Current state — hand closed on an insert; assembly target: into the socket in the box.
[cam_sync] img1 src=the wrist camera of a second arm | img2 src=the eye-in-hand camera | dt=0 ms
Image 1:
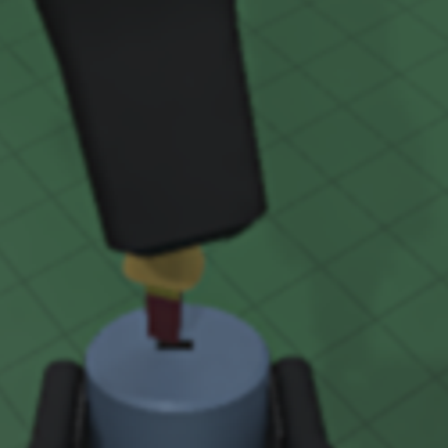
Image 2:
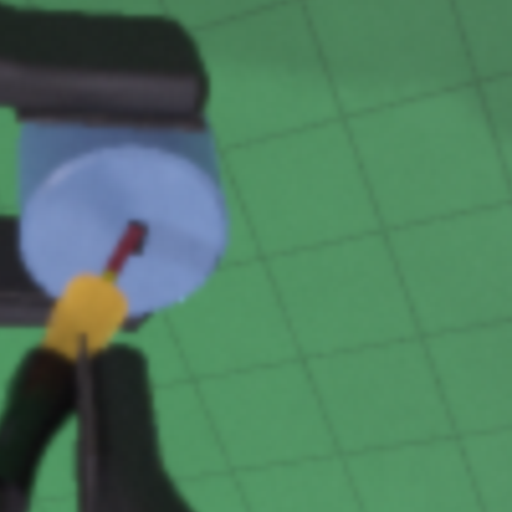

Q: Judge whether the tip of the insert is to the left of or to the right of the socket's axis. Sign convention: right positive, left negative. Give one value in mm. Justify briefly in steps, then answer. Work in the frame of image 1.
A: Leading end at (164, 335), socket at (175, 344)
Gap along the axis ≈ 2.0 mm
Pushed straight in, it lands at (164, 350)
Its miss has a component of 10.9 px left
Scale that way ≈ 8.77 px/mm
Offset = 10.9 / 8.77 = 1.2 mm
Answer: -1.2
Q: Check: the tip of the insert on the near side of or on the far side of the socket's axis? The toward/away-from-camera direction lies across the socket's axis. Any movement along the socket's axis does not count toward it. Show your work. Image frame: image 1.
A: Image 1: leading end at (164, 335), socket at (175, 344)
Image 2: leading end at (128, 239), socket at (135, 238)
Let g be the gap along the axis, d the offset away from image 1's camera, and s the offset to the right in image 1
s ≈ -1.2 mm
In image 1 it looks 1.0 mm out along the axis: 0.83 g + 0.56 d = 1.0
In image 2 it looks -0.7 mm across the axis (right is positive): 0.96 d - 0.27 s = -0.7
Solving: g = 1.9 mm, d = -1.1 mm
Answer: Near side
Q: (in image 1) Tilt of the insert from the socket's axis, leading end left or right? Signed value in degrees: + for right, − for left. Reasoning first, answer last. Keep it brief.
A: Leading end at (164, 335)
10 mm back along its center line: (163, 280)
If it were straight, that would be at (162, 257)
The difference has a component of 1.1 px right
At about 9.39 px/mm, that's 1.1 / 9.39 = 0.1 mm
Its back end leans asin(0.1 / 10) = 1° that way, so its leading end points left
Answer: -1
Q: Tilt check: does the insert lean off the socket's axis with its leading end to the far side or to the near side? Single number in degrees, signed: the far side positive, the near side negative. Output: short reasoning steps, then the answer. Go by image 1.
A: If it were straight, the insert would be seen about 56° from end-on
It's seen about 36° from end-on
Its back end leans 56 - 36 = 20° to the near side, so its leading end points to the far side
Answer: 20
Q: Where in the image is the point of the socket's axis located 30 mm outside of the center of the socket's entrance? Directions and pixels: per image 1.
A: (171, 93)
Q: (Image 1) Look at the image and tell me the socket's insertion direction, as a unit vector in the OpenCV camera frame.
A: [0.02, 0.84, 0.55]
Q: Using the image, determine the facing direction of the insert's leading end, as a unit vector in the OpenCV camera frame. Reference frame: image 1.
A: [0.00, 0.59, 0.81]
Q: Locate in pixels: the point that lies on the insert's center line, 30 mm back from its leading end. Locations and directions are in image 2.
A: (26, 427)
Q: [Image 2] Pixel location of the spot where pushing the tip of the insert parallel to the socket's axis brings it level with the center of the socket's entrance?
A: (127, 227)
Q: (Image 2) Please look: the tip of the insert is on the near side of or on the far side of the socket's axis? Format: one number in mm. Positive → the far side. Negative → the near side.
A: -1.5
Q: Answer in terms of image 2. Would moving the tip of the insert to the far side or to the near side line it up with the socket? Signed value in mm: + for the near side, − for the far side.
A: -1.5
